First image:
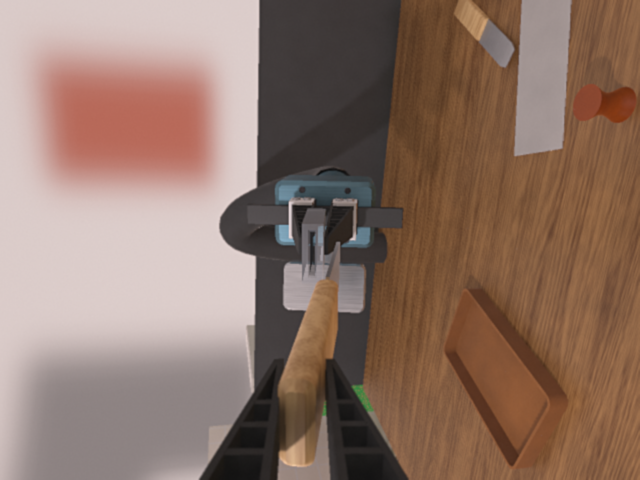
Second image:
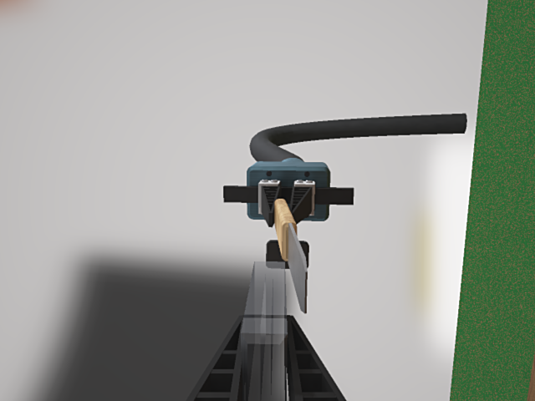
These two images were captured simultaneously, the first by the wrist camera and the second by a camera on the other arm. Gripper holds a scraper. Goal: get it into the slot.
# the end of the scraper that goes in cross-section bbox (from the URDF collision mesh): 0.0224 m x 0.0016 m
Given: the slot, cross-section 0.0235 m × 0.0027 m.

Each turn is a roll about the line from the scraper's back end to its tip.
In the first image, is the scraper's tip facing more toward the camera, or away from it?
away
